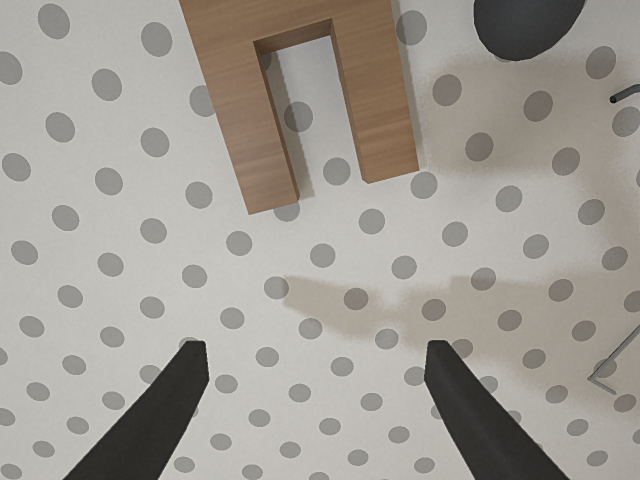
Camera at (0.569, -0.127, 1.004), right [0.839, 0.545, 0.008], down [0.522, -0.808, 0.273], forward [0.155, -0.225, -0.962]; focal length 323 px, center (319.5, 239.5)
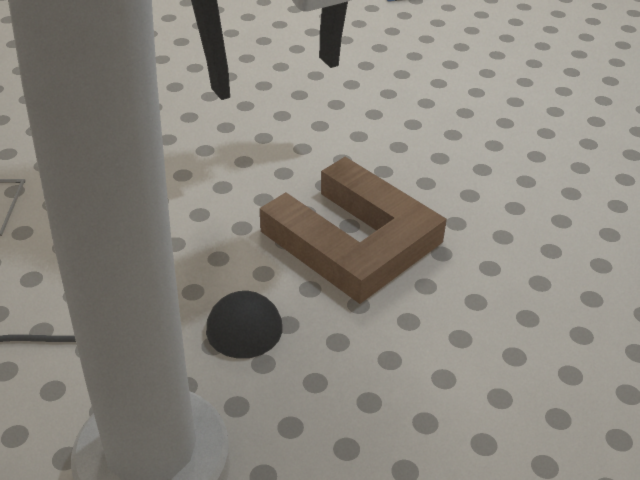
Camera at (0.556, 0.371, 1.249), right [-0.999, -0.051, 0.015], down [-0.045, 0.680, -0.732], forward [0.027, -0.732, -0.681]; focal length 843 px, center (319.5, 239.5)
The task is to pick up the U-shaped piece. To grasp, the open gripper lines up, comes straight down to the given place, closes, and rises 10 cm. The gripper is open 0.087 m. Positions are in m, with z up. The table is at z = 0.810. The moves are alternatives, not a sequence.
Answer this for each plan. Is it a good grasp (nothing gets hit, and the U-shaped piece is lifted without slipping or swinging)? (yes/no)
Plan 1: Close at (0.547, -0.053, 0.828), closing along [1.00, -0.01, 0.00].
no
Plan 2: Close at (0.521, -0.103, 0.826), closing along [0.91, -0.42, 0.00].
yes
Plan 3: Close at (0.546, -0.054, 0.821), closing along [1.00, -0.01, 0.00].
no
